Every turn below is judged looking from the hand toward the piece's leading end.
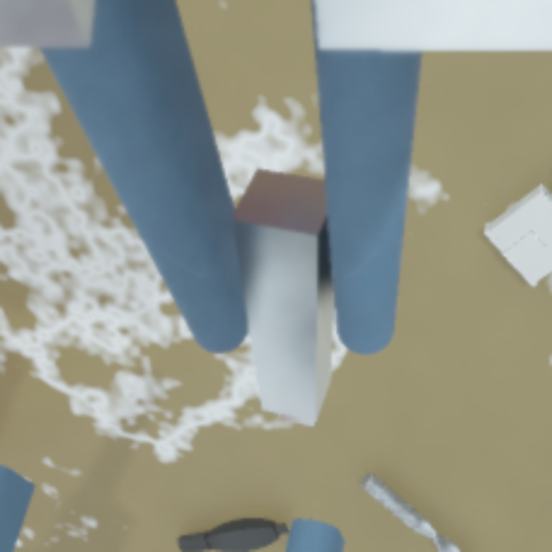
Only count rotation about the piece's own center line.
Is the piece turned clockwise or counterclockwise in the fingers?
clockwise
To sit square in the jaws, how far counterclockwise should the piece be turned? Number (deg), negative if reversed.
14
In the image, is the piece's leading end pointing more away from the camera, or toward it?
away
